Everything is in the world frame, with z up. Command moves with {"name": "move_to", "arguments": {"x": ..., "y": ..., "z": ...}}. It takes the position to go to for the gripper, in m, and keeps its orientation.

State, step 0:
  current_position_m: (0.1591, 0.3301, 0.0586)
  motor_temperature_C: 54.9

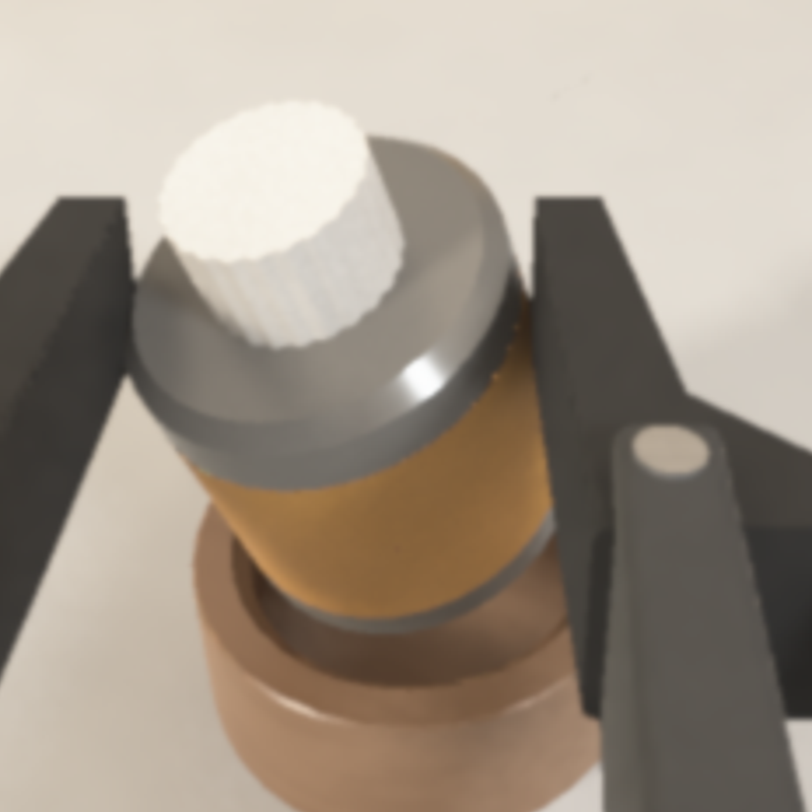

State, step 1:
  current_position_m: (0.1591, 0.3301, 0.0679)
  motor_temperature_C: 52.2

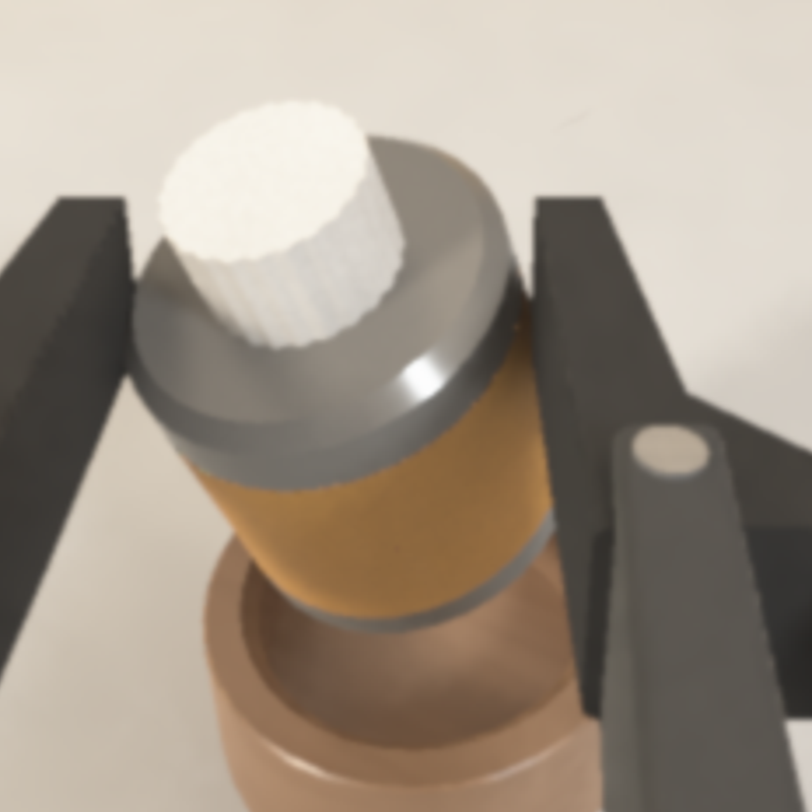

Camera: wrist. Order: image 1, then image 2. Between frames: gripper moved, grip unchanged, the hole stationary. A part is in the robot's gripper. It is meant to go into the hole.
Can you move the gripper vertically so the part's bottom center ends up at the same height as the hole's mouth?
{"name": "move_to", "arguments": {"x": 0.1591, "y": 0.3301, "z": 0.0508}}
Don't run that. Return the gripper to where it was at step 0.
{"name": "move_to", "arguments": {"x": 0.1591, "y": 0.3301, "z": 0.0586}}
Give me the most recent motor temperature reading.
52.2 C
